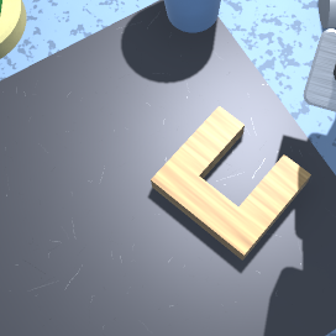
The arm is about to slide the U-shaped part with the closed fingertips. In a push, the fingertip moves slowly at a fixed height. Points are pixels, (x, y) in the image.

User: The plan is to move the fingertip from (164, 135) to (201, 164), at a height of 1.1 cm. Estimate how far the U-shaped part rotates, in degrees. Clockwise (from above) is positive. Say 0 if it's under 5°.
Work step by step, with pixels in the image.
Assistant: In the image, it goes mostly right.
The center of mass is at (226, 185).
The push's line passes through the center of mass.
Pushing right, through the center of mass, slides it with almost no turn.
Answer: 0
